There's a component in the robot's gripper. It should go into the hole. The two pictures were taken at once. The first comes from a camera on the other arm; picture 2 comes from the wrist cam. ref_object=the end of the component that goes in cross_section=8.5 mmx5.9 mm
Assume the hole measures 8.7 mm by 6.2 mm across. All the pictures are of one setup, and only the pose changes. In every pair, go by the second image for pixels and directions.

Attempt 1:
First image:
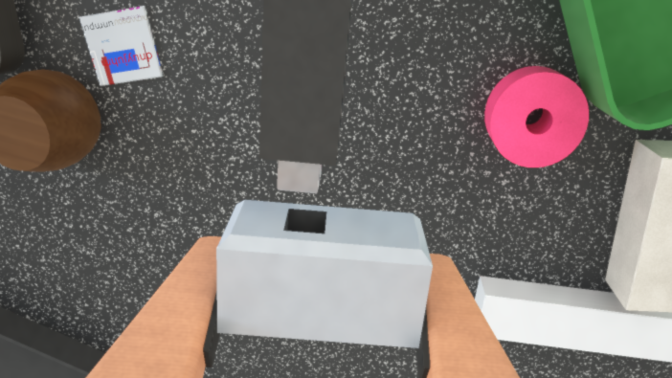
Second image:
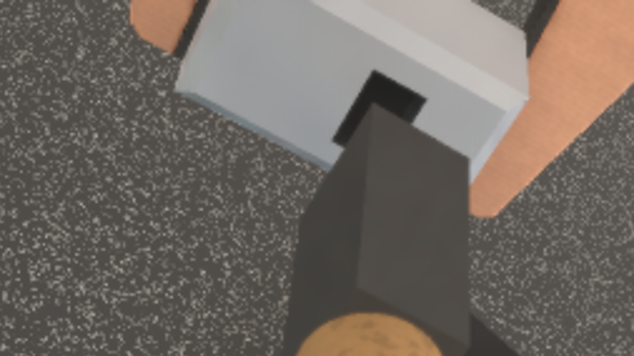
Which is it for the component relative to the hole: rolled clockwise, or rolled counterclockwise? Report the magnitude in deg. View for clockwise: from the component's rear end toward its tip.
1° clockwise

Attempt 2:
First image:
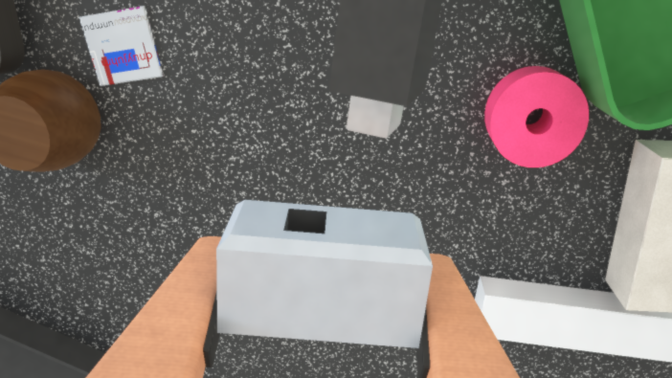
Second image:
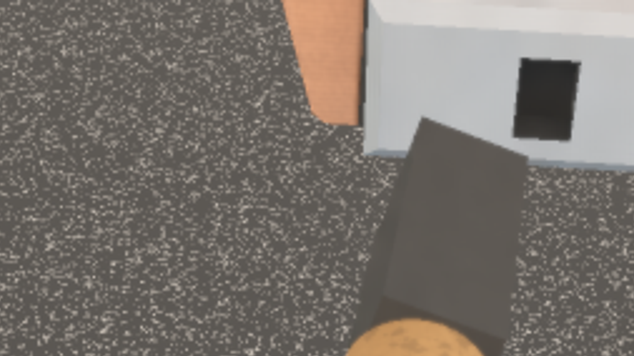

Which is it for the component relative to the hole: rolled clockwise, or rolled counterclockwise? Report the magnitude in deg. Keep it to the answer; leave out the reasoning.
17° clockwise

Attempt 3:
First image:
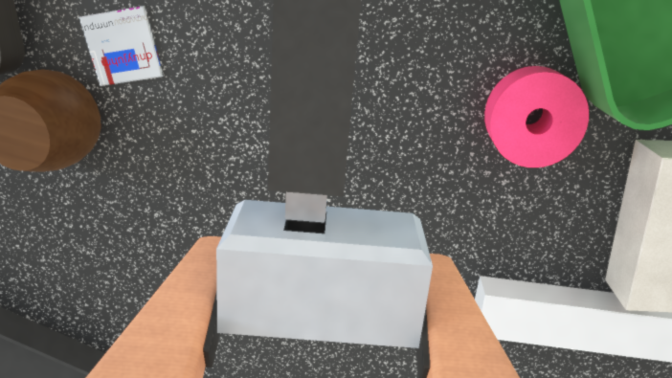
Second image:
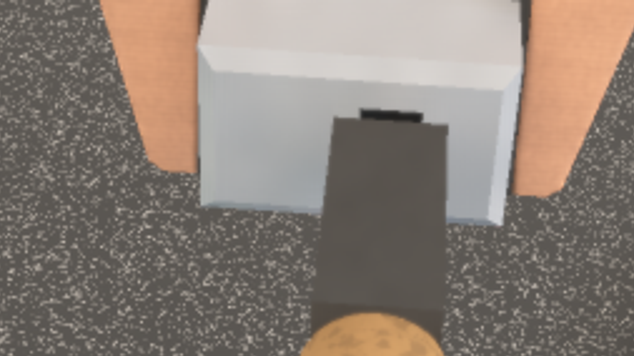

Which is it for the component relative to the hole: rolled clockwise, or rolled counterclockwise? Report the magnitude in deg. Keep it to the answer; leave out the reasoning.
0°

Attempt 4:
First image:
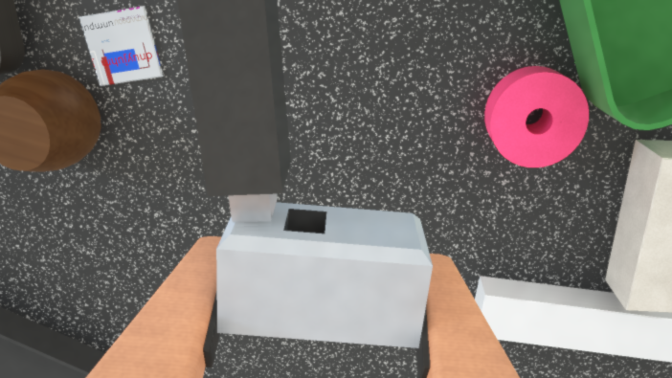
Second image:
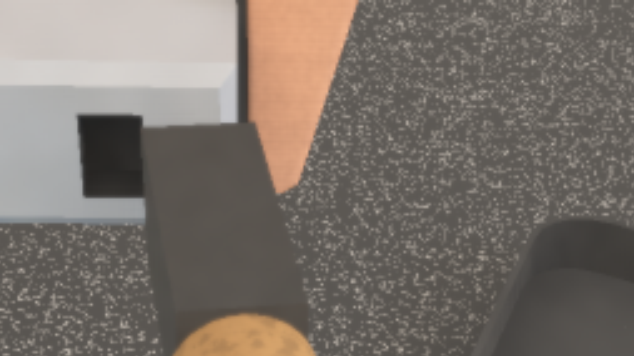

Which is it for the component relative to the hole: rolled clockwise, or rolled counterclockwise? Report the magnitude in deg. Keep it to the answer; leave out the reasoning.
0°

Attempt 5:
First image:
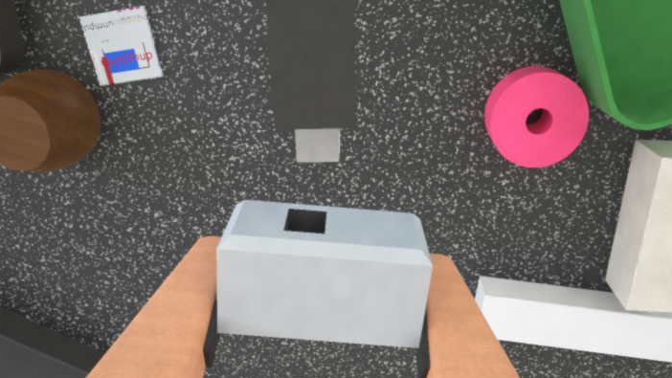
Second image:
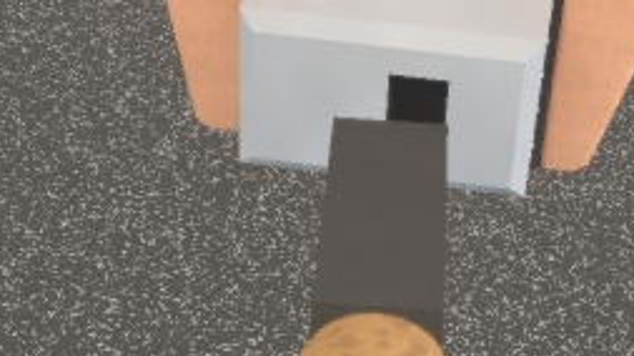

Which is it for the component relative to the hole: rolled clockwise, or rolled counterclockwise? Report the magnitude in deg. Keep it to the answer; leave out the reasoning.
0°
